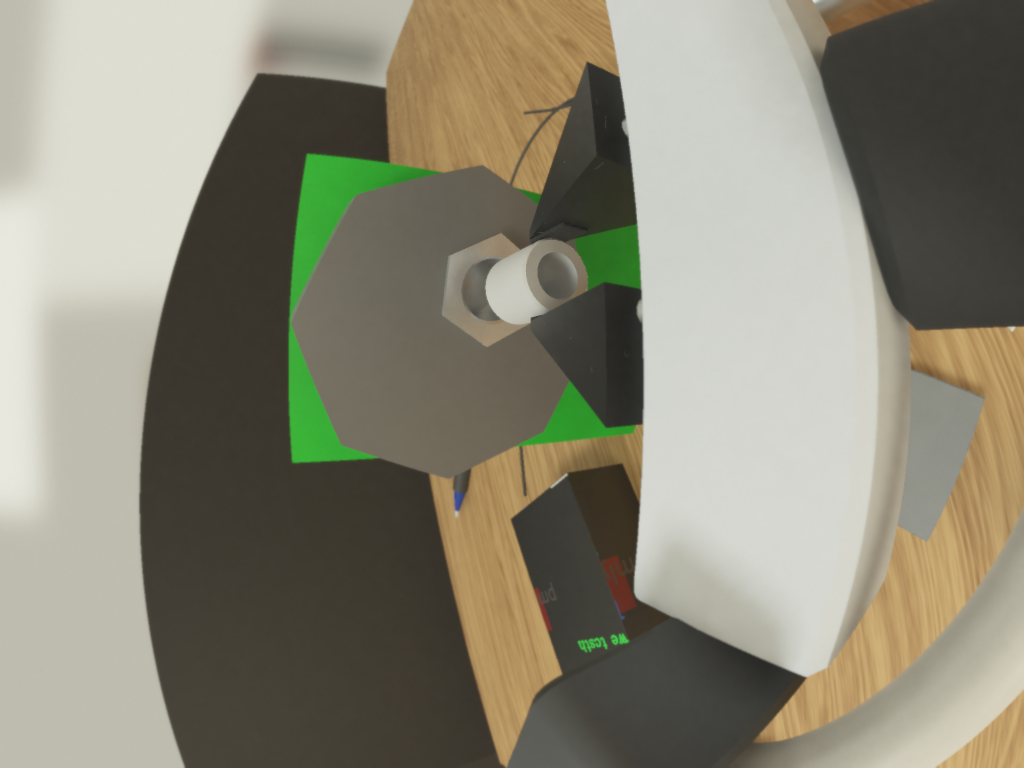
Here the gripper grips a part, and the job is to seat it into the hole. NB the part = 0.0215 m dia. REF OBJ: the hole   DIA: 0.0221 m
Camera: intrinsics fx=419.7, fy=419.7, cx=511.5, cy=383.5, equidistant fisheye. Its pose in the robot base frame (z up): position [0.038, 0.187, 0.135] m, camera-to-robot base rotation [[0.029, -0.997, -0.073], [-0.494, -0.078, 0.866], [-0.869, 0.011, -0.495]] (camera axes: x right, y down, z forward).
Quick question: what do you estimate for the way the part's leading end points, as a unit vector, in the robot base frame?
[-0.07, 1.00, -0.01]

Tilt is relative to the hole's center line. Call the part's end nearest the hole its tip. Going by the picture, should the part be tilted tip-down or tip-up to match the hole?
tip-up

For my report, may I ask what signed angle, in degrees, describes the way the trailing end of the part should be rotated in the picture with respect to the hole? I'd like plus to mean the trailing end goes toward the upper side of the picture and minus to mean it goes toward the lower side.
-15°

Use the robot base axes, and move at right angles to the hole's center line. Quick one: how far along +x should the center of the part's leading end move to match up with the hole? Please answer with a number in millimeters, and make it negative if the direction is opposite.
-1.1

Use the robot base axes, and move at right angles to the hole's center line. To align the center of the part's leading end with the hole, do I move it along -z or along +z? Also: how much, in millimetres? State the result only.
0.1 mm +z

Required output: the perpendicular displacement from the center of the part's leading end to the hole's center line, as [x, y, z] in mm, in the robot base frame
[-1.1, 0.2, 0.1]

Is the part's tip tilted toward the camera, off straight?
No.

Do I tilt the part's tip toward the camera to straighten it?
Yes.
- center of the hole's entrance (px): [494, 290]
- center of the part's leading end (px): [516, 290]
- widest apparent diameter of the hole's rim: 63 px
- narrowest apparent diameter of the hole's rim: 57 px
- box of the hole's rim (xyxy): [464, 258, 521, 321]
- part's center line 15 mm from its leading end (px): [542, 281]
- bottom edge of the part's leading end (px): [515, 324]
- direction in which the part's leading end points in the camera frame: [-0.48, -0.01, 0.88]
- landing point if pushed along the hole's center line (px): [494, 287]
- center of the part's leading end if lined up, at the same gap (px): [516, 294]
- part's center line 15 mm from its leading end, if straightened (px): [542, 295]
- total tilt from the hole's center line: 15°
